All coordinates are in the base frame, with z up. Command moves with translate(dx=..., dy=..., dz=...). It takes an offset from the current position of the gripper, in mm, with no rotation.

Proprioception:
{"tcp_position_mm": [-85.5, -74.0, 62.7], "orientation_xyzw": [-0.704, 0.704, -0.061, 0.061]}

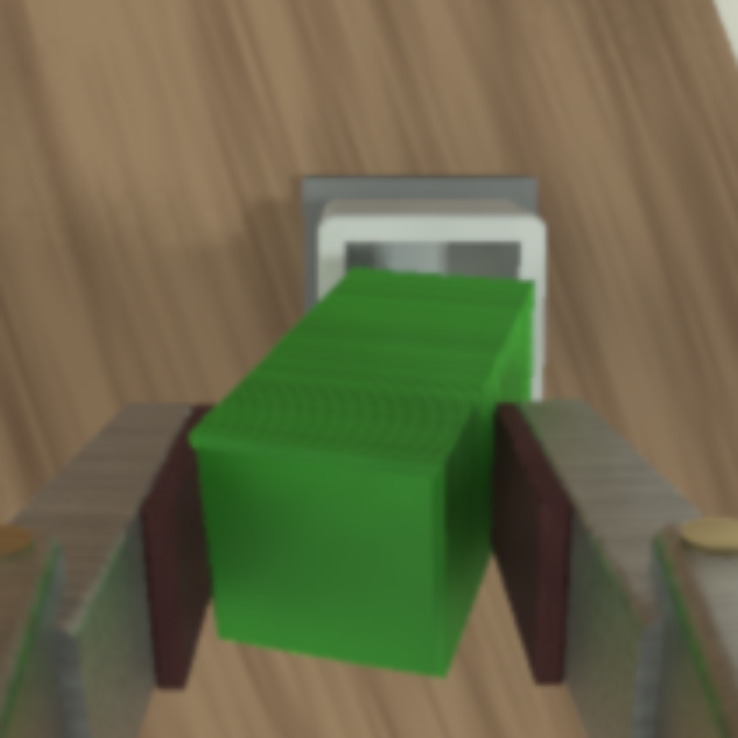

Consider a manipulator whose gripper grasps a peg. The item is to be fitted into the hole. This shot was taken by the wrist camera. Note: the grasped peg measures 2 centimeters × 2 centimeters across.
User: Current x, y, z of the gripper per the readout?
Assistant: [-85.5, -74.0, 62.7]
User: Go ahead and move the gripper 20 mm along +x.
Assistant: translate(dx=20.0, dy=0.0, dz=0.0)
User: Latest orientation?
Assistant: [-0.704, 0.704, -0.061, 0.061]
